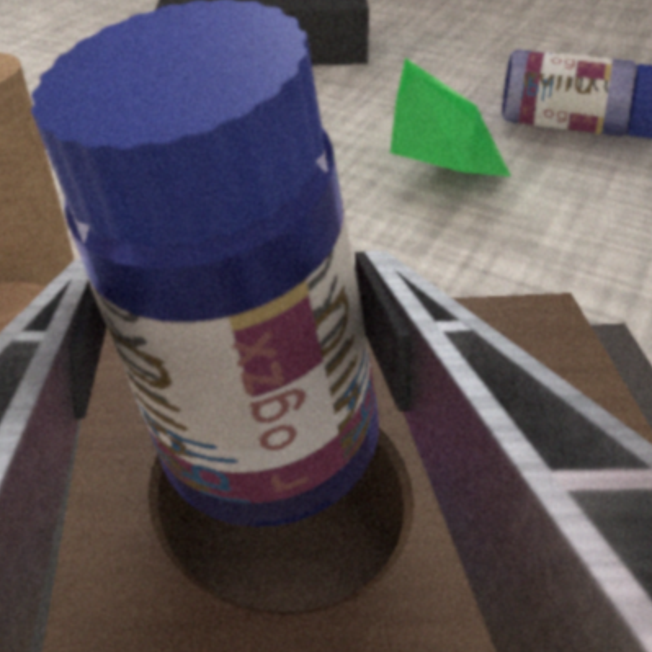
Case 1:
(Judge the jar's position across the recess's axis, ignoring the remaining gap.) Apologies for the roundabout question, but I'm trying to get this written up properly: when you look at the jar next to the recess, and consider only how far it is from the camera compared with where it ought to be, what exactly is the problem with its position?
It's too far from the camera

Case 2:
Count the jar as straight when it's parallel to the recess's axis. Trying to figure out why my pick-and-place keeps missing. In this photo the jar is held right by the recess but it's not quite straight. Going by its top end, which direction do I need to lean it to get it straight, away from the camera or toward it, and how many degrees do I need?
Away from the camera, 5°

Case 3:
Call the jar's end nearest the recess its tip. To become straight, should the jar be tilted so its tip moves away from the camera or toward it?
It should be tilted so its tip moves toward the camera.

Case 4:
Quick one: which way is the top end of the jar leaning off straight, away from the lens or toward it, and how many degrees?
Toward the lens, 5°

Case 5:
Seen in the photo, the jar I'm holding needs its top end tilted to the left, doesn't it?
No

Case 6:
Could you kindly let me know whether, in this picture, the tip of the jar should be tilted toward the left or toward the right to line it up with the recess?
The tip should be tilted toward the left.

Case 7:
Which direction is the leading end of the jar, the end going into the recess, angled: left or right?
right

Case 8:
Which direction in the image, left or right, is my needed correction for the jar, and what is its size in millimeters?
Right, 1.0 mm

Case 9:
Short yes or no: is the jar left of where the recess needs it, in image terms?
Yes
